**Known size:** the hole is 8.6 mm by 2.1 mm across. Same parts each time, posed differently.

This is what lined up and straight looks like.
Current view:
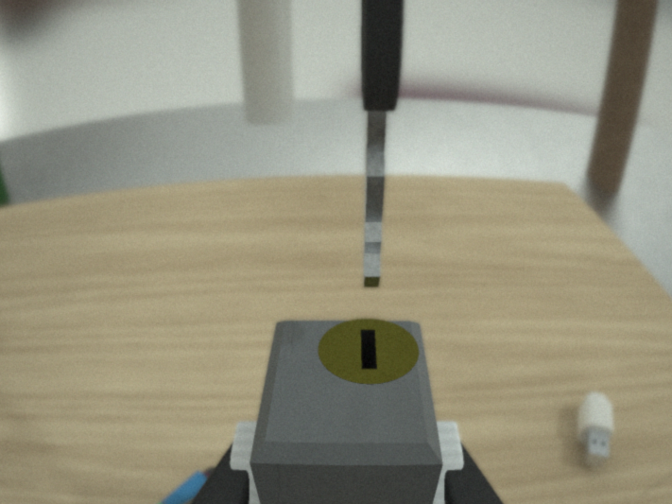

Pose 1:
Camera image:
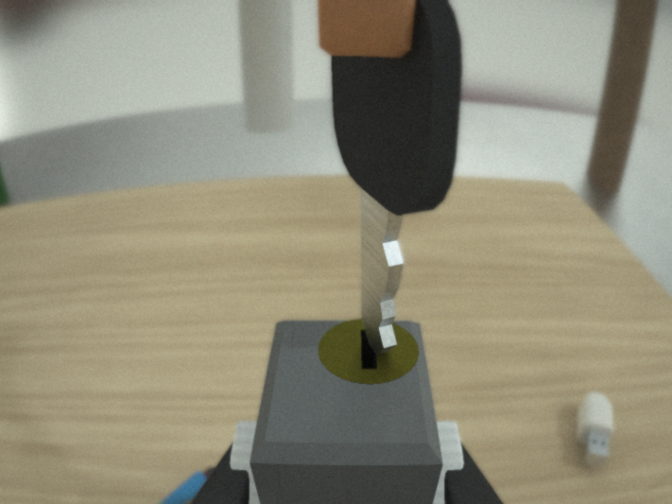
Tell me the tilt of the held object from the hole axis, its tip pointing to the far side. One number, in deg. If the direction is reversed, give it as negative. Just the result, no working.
0.0

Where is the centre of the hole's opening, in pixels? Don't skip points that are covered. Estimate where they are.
(368, 348)

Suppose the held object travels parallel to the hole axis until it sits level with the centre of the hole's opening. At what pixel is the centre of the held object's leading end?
(378, 348)

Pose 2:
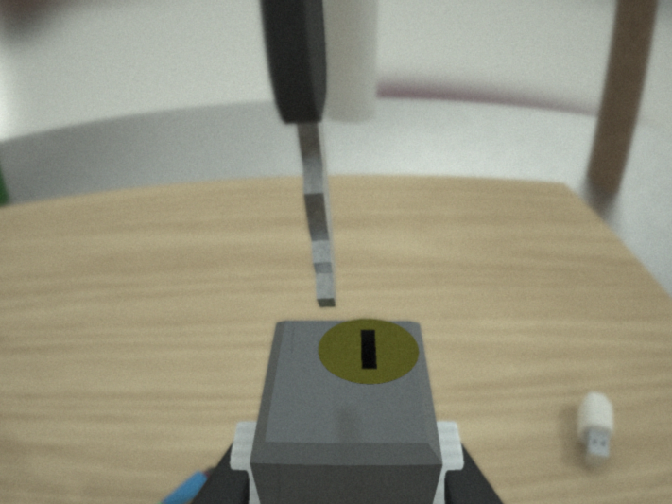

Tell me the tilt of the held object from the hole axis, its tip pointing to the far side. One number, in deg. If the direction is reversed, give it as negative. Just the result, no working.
2.5

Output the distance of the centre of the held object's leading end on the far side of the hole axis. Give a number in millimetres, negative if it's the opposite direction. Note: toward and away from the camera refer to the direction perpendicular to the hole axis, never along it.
-5.2

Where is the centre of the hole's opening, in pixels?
(368, 348)

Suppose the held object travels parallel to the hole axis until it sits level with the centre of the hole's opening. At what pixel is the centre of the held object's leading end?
(330, 373)

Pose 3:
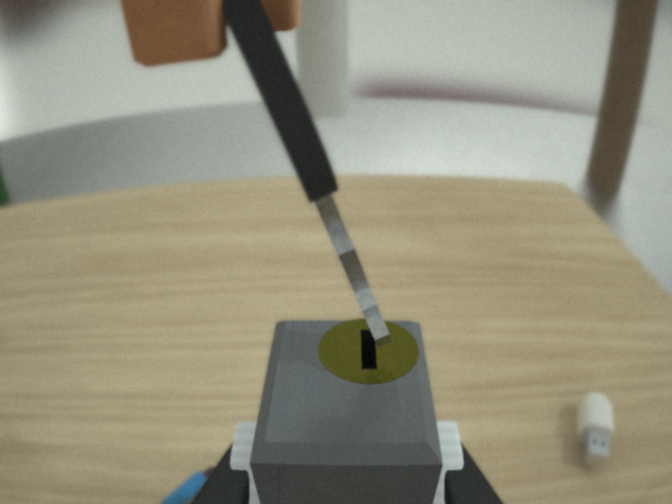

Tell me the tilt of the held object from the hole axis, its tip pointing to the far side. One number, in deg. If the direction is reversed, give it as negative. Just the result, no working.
1.7

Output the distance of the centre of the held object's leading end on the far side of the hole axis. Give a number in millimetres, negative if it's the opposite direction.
-3.2

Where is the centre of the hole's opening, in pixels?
(368, 348)

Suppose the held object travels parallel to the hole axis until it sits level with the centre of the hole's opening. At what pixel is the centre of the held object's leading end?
(380, 364)

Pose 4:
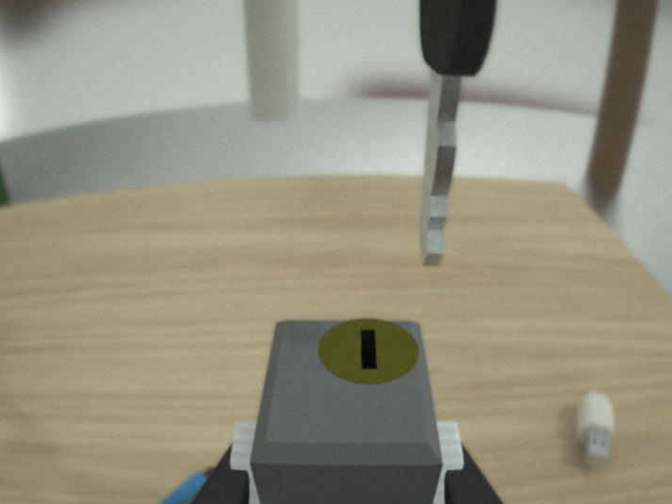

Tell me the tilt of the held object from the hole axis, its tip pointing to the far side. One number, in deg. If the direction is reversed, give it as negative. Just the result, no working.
0.0

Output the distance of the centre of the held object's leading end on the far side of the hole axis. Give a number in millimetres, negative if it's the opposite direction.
-0.6

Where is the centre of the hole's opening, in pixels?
(368, 348)

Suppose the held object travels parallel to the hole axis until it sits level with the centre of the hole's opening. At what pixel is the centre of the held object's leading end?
(418, 355)

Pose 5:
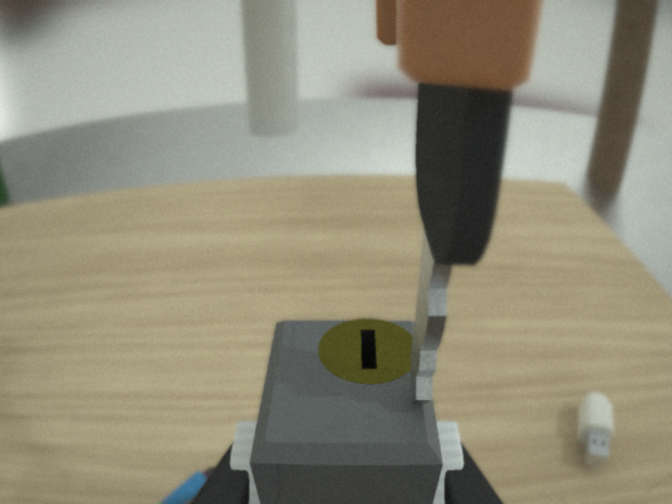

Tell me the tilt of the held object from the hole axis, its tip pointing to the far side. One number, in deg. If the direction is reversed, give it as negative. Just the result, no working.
0.0

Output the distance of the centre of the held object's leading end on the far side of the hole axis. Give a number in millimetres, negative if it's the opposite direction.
-8.8

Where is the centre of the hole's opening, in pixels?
(368, 348)

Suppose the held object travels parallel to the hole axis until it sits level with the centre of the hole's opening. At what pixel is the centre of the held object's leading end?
(418, 397)
